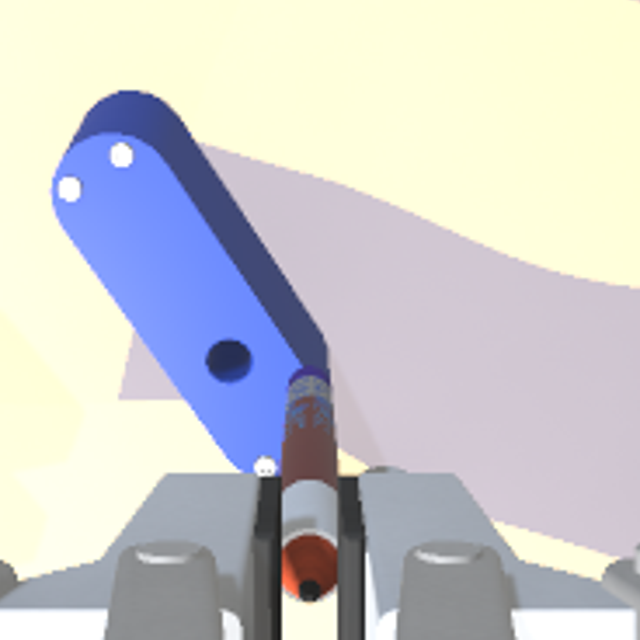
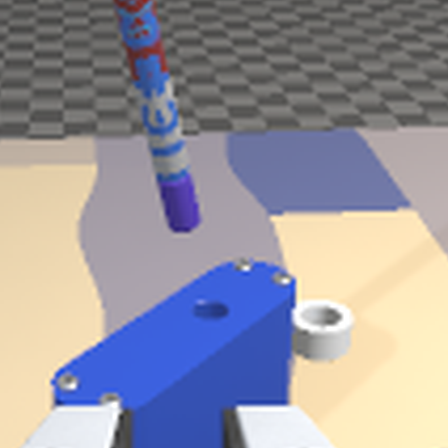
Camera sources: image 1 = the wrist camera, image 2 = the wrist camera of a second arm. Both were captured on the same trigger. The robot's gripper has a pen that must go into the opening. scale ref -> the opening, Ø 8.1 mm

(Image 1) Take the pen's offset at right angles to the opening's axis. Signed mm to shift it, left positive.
14 mm
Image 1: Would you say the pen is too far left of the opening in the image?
No
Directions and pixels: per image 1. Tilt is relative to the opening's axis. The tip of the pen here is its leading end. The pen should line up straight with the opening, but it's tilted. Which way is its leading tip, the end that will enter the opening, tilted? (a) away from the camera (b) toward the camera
a
